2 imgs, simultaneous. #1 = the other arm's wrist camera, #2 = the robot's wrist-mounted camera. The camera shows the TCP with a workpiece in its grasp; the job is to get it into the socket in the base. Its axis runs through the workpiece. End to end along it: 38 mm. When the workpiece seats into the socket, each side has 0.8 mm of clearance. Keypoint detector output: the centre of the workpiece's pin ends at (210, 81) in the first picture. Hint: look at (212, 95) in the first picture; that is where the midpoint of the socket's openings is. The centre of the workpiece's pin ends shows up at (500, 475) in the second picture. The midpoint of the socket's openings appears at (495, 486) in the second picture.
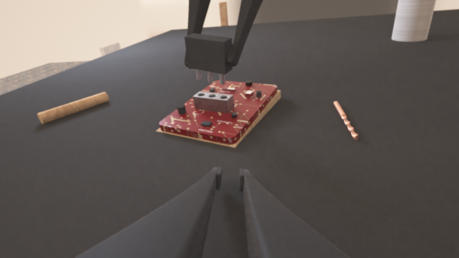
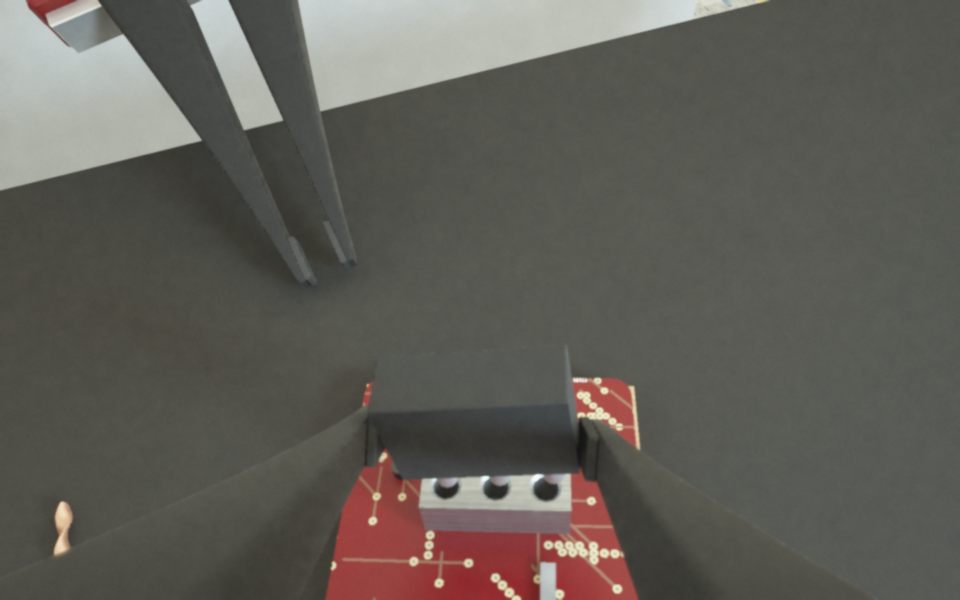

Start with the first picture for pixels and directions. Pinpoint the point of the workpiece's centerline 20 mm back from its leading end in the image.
(209, 59)
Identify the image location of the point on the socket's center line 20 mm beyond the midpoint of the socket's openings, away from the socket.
(209, 74)
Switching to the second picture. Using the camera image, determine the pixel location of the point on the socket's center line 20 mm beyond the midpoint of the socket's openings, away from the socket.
(490, 443)
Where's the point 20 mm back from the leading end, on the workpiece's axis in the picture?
(484, 429)
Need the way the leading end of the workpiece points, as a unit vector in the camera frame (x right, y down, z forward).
[0.18, 0.65, 0.74]
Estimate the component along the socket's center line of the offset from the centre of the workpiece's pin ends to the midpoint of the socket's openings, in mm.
12.2
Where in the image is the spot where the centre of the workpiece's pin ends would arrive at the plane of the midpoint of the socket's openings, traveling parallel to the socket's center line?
(502, 500)
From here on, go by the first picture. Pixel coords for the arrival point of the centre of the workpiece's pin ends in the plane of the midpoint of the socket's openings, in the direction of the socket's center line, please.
(212, 93)
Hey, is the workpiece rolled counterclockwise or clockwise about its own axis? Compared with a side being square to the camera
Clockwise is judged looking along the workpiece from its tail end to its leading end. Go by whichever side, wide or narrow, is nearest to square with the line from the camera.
clockwise
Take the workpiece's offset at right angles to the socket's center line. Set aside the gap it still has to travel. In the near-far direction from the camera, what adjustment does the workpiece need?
Move it nearer the camera.
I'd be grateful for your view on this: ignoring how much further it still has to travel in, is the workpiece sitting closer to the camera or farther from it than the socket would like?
farther
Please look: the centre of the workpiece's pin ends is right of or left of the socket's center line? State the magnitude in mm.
0.5 mm right
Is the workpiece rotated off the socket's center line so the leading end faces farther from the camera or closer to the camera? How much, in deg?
4° farther
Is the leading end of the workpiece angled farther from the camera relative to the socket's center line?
yes
